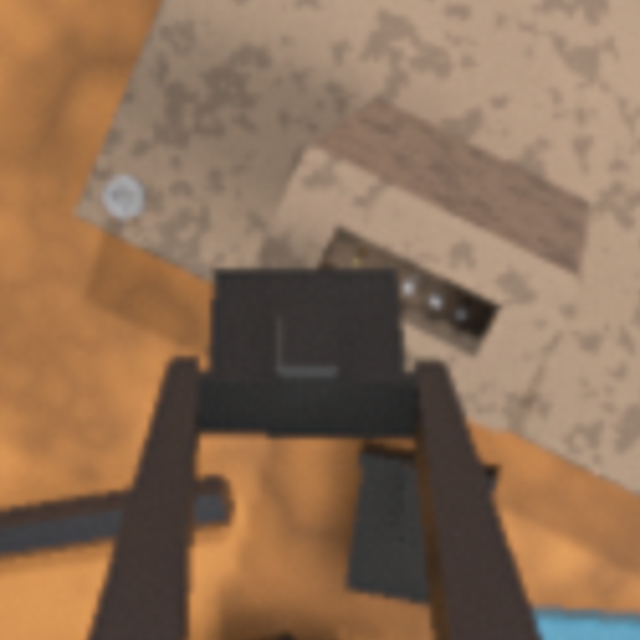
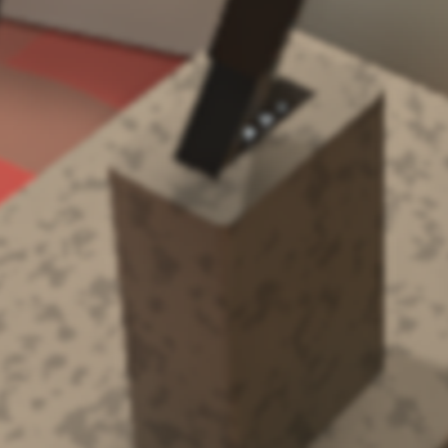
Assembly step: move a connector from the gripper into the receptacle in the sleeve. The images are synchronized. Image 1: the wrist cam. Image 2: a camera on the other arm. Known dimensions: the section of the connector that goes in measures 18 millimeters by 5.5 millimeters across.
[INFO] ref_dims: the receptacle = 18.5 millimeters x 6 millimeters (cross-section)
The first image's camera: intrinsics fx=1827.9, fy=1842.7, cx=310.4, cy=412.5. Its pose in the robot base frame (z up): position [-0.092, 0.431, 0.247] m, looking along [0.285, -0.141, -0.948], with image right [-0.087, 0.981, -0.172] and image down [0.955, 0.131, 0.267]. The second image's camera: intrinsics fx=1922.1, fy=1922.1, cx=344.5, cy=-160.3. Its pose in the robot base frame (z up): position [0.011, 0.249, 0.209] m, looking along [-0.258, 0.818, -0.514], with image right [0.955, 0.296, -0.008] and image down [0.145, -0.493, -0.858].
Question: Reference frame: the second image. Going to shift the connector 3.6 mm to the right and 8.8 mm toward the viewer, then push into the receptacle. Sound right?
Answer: No. That move goes the wrong way. Tilt the connector's rear end 21° to the left and 5° toward the viewer, pivoting on its leading end. Roll it 22° clockwise, as seen from its rear end. Move the connector 3.6 mm to the right and 8.8 mm away from the viewer. Then guide it straight in.

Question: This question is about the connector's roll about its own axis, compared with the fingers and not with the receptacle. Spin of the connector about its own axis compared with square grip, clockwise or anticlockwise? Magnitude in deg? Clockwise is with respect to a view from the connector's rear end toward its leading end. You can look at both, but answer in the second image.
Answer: 0°

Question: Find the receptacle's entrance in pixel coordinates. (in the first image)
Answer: (406, 291)

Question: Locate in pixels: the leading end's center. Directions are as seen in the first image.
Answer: (304, 291)

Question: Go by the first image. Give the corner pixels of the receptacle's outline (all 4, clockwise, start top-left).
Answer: (337, 224), (501, 305), (475, 357), (312, 277)

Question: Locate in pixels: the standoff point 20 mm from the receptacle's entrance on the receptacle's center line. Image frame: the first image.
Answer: (379, 336)

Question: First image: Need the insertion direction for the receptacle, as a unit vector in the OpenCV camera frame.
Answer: [0.17, -0.27, 0.95]

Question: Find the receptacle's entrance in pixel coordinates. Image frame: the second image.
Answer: (249, 123)

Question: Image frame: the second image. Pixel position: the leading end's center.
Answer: (217, 133)

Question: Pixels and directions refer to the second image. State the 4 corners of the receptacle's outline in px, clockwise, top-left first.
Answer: (177, 155), (278, 74), (318, 92), (218, 176)

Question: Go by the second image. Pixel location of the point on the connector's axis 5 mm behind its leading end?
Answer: (232, 97)

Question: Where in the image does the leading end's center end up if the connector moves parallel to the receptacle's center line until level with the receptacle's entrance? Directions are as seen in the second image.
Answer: (220, 175)

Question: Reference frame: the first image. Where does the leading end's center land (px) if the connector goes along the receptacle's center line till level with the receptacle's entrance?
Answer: (314, 278)
